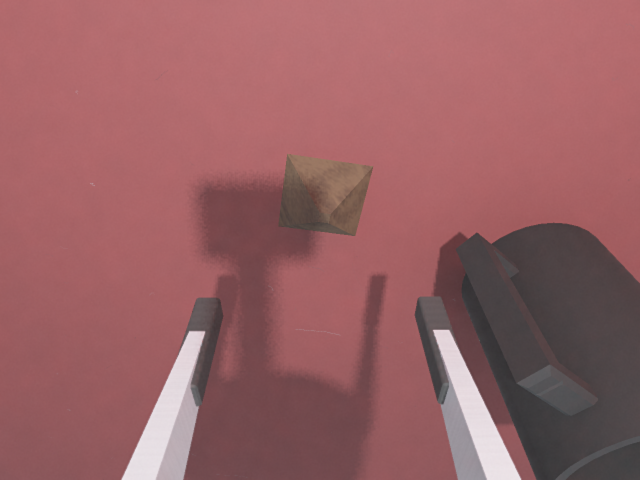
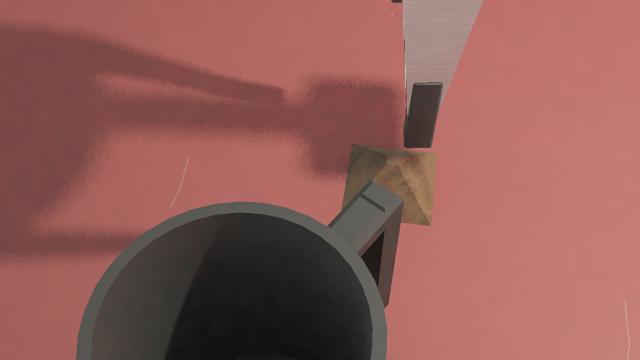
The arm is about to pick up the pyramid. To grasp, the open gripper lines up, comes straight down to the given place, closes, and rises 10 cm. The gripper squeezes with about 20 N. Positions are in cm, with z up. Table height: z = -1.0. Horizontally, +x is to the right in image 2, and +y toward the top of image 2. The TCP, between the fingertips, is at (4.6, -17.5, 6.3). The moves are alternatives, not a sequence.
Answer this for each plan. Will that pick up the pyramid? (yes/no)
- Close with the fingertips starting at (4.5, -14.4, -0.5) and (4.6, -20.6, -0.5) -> no
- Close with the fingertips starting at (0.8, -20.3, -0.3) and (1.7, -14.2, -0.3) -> no
